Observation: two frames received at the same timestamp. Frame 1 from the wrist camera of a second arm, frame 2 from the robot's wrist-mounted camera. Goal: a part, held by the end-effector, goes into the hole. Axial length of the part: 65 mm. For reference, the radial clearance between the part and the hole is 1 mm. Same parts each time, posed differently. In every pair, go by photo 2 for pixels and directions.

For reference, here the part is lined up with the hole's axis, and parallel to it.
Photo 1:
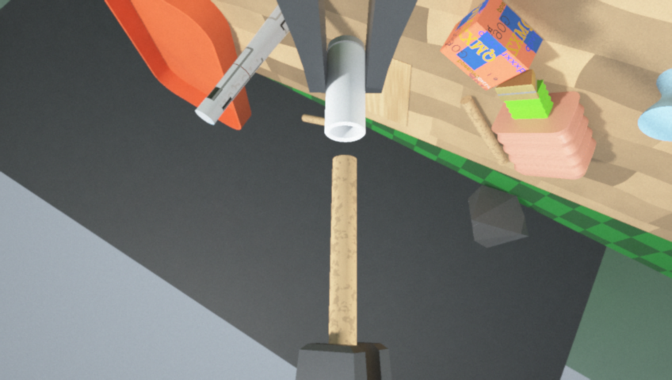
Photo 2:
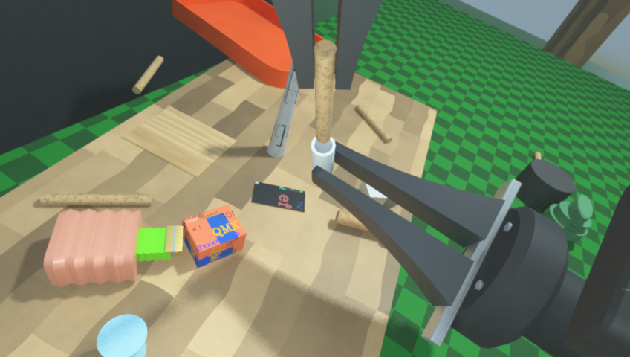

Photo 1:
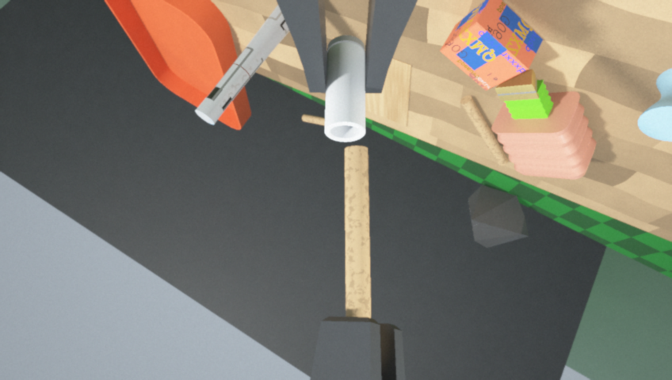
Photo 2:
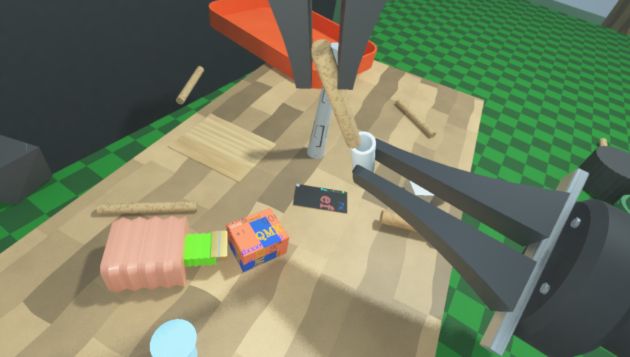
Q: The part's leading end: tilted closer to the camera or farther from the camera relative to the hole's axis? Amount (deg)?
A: Closer, 4°
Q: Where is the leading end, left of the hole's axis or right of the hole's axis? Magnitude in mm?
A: Left, 5 mm
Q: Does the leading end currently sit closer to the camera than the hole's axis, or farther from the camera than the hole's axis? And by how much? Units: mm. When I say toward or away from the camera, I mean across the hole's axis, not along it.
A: Closer, 1 mm
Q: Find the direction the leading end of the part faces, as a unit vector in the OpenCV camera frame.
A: [0.26, 0.41, 0.87]

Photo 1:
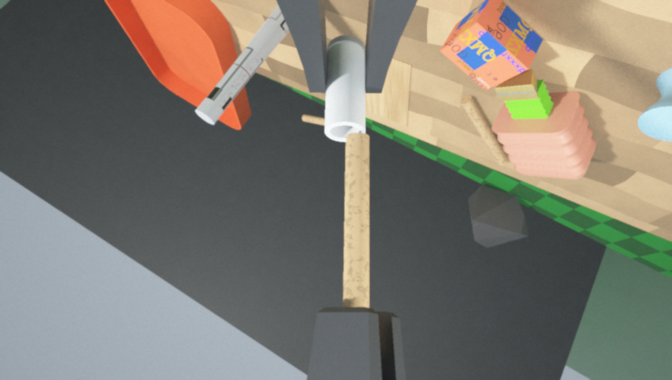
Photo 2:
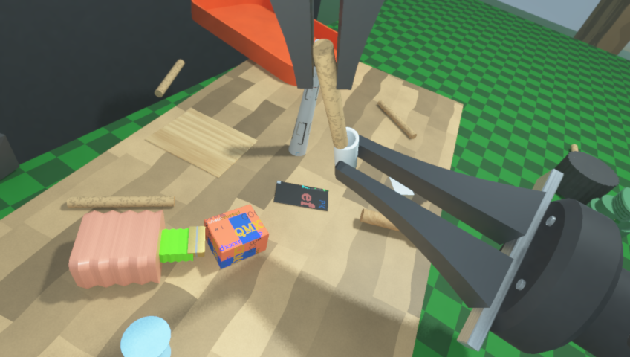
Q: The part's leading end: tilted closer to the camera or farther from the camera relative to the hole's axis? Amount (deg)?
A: Closer, 4°
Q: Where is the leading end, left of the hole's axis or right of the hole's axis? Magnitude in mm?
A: Left, 3 mm
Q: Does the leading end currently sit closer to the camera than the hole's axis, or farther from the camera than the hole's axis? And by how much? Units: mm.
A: Closer, 3 mm
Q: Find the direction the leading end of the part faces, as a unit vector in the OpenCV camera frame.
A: [0.15, 0.42, 0.90]

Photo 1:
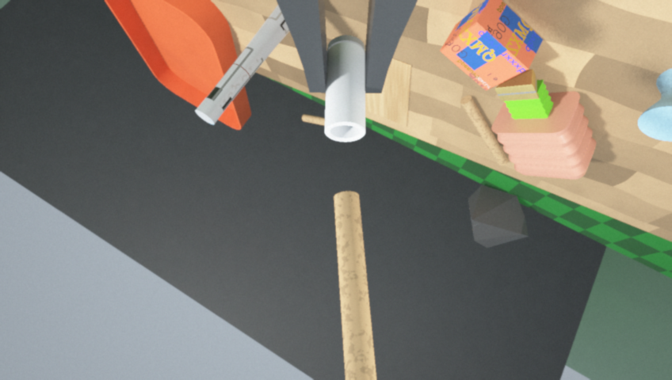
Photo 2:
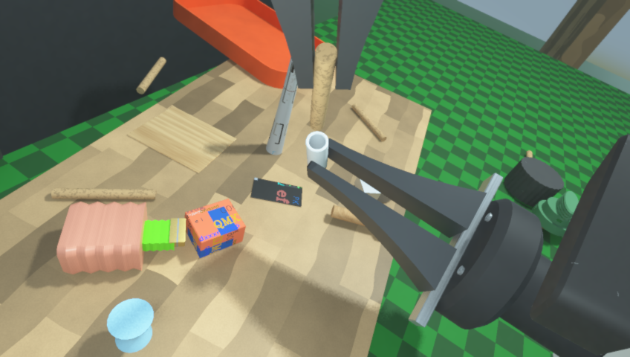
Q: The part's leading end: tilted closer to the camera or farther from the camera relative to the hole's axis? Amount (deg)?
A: Farther, 8°
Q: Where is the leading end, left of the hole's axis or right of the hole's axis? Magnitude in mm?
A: 0 mm
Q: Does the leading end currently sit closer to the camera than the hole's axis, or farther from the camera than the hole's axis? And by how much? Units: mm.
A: Closer, 1 mm
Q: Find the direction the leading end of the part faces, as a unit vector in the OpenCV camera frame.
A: [-0.06, 0.23, 0.97]
